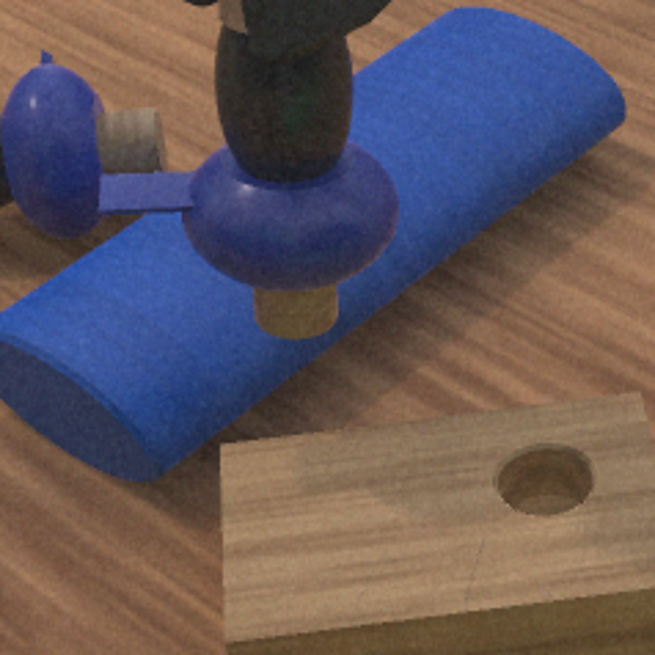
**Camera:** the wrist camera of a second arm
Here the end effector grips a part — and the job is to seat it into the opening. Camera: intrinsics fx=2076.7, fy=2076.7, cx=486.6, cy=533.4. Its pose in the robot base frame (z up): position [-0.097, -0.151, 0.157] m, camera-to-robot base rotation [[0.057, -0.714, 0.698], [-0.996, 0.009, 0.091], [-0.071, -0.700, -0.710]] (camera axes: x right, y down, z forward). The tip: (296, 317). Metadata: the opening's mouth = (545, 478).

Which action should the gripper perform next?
Swing the part's top 5° to the left and 7° toward the viewer, pivoting on its tip. Shift the part 23 mm to the right and 15 mm toward the viewer. Then push it straight in.
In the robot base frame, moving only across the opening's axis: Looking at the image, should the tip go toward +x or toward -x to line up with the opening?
-x
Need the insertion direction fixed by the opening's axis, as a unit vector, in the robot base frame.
[0.00, 0.00, -1.00]
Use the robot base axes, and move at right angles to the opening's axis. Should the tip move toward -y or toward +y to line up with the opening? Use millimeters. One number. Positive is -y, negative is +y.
+25
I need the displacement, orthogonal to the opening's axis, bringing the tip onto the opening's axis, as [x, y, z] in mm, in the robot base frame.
[-11.2, -25.4, 0.0]
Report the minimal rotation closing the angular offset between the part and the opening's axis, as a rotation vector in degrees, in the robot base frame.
[-4, -7, 0]
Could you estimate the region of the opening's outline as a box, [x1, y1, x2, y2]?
[497, 445, 593, 512]
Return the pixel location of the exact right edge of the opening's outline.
(592, 472)
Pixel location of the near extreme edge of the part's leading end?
(298, 339)
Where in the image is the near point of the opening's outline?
(551, 512)
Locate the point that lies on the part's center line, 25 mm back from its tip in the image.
(284, 95)
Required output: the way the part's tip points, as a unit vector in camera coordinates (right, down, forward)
[-0.01, 0.78, 0.62]
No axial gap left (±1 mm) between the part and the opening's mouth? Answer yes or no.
no
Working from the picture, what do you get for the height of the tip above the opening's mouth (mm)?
13 mm
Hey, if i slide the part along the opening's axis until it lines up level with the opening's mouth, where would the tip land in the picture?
(312, 408)
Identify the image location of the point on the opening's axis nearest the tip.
(538, 386)
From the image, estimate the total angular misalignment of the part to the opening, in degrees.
9°
